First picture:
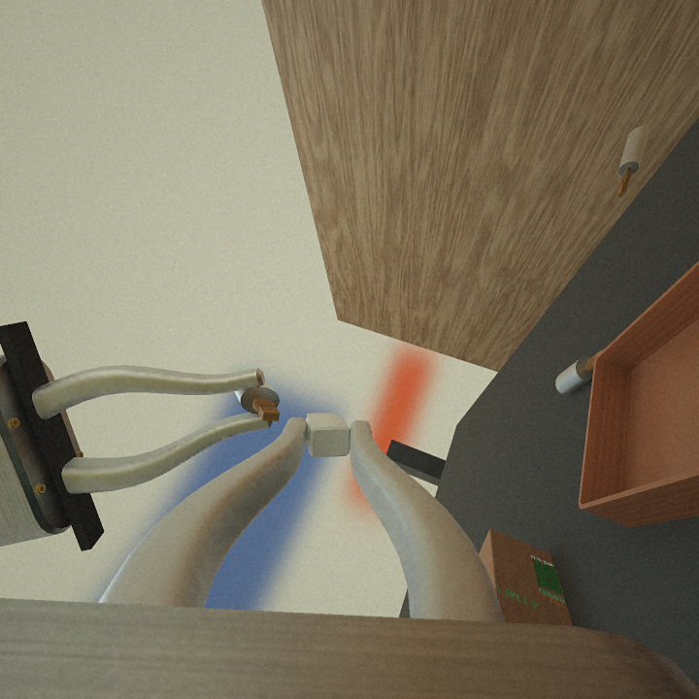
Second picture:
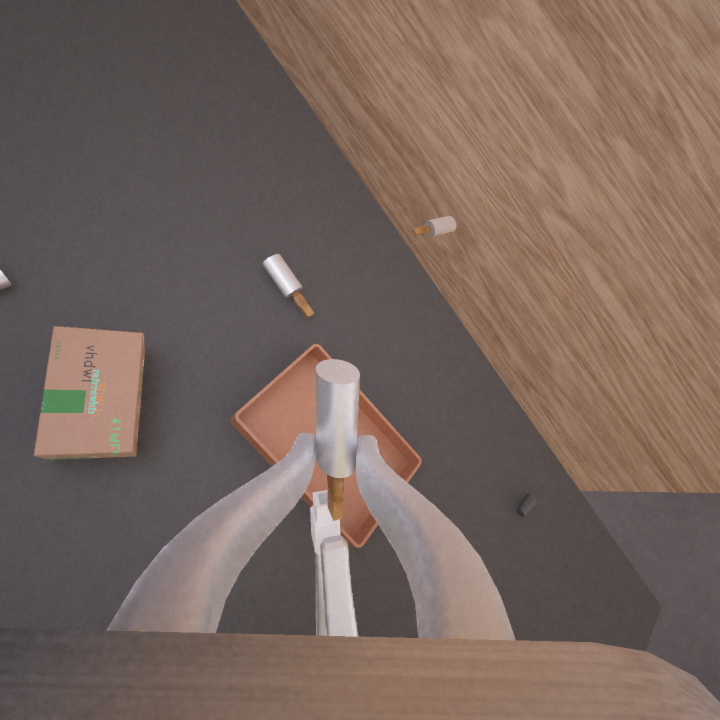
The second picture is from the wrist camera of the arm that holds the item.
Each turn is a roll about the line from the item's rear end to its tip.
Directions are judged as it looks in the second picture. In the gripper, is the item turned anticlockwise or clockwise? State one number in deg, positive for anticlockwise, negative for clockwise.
+21
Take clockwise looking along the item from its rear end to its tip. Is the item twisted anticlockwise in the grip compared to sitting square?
Yes
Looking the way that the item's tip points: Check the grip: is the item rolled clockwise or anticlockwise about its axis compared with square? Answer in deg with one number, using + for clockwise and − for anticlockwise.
-21
